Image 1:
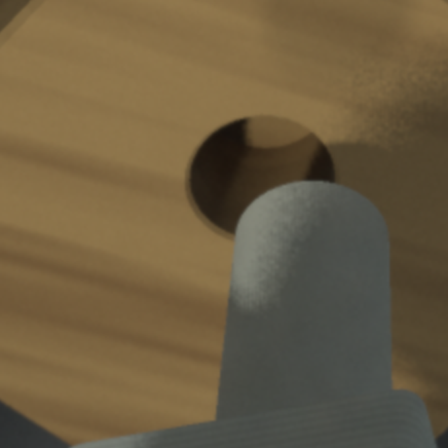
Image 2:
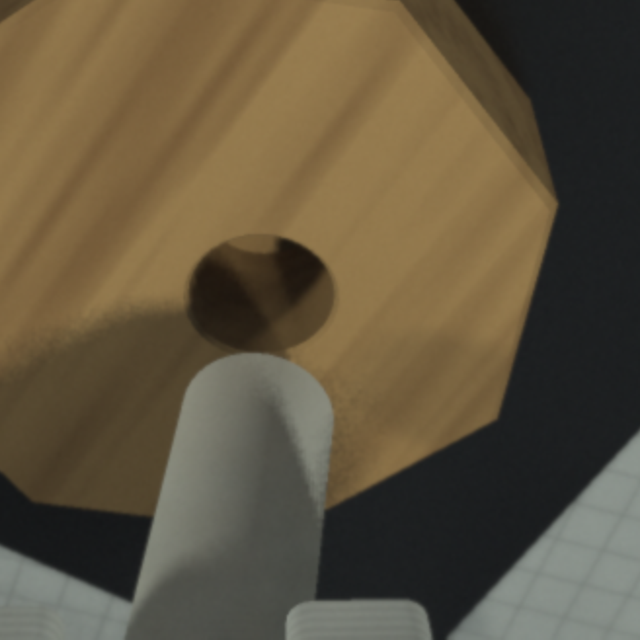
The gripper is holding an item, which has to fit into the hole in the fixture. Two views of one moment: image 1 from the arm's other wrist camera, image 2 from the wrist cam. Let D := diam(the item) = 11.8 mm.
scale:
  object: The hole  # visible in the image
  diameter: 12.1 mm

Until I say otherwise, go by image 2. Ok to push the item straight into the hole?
Not yet. Swing the item's rear end 5° right and 3° to the far side, pivoting on its leading end. Move the item 0.41 cm to the near side. Then push it straight in.
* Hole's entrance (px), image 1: [262, 181]
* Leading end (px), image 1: [312, 241]
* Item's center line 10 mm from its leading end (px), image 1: [307, 342]
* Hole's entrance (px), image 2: [261, 297]
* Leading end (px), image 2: [257, 416]
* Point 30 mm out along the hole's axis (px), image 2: [250, 606]
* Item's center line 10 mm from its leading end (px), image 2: [241, 511]
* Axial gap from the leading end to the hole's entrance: 0.90 cm
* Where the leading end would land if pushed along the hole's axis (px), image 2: [260, 338]
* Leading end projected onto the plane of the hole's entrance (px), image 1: [311, 172]
